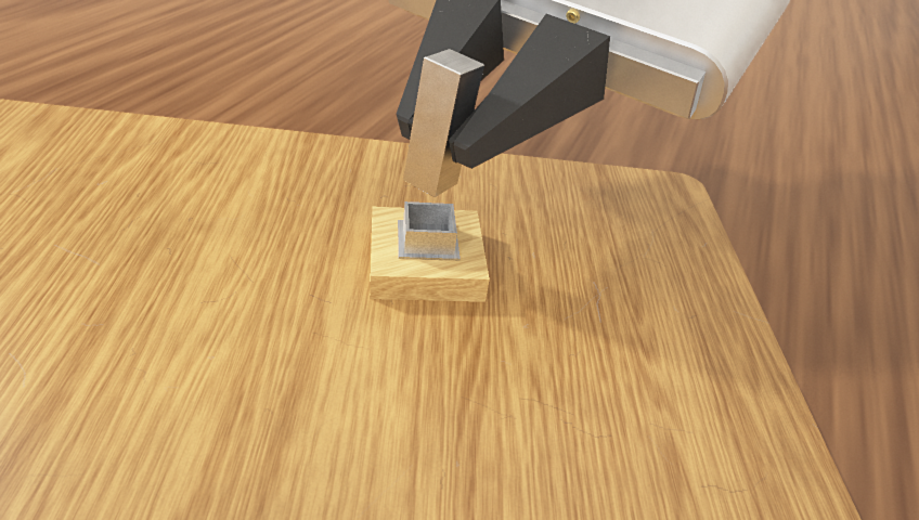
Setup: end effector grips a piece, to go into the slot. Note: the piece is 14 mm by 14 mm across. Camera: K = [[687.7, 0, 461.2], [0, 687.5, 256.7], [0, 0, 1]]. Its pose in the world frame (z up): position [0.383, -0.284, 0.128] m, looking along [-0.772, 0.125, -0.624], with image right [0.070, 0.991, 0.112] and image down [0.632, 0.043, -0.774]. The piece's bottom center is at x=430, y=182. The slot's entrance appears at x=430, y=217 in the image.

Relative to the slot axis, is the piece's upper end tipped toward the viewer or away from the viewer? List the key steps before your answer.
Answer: Bottom at x=430, y=182
30 mm back along its center line: x=445, y=105
If it were straight, that would be at x=438, y=105
The difference has a component of 1.4 px away from the viewer
At about 1.39 px/mm, that's 1.4 / 1.39 = 1.0 mm
Its upper end leans asin(1.0 / 30) = 2° that way, so its bottom points toward the viewer
So: away

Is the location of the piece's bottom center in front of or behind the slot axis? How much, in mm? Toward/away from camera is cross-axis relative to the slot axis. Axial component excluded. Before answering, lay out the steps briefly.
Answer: Bottom at x=430, y=182, slot at x=430, y=217
Gap along the axis ≈ 12.6 mm
Pushed straight in, it lands at x=427, y=211
Its miss has a component of 5.1 px away from the viewer
Scale that way ≈ 1.59 px/mm
Offset = 5.1 / 1.59 = 3.2 mm
So: 3.2 mm behind

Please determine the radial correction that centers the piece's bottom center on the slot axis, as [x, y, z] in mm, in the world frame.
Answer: [3.3, 0.9, 0.0]

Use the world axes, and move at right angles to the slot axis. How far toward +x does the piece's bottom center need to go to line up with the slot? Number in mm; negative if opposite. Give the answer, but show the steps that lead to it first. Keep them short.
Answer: Move to the right ≈ 1.2 mm, along [0.09, 1.00, 0.00]
Move away from the viewer ≈ -3.2 mm, along [-1.00, 0.09, 0.00]
x: 1.2 × 0.09 + -3.2 × -1.0 = 3.3 mm
So: 3.3

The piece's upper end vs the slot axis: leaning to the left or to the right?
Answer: right

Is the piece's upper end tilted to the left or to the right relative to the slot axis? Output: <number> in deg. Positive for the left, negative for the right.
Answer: -5

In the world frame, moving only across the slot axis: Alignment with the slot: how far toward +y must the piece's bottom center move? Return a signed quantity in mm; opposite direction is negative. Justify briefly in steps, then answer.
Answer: Move to the right ≈ 1.2 mm, along [0.09, 1.00, 0.00]
Move away from the viewer ≈ -3.2 mm, along [-1.00, 0.09, 0.00]
y: 1.2 × 1.0 + -3.2 × 0.09 = 0.9 mm
So: 0.9

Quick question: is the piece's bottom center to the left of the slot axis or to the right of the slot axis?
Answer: left

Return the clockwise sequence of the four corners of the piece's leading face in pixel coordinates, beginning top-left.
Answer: x=402, y=180, x=426, y=168, x=457, y=184, x=434, y=198

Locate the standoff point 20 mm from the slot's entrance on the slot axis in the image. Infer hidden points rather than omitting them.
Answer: x=435, y=170

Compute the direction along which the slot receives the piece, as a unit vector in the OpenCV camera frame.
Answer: [-0.11, 0.77, 0.62]

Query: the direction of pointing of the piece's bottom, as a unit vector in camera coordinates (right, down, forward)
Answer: [-0.20, 0.78, 0.59]

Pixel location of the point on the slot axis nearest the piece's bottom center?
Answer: x=433, y=188

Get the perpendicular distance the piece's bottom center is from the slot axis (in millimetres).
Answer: 3.5
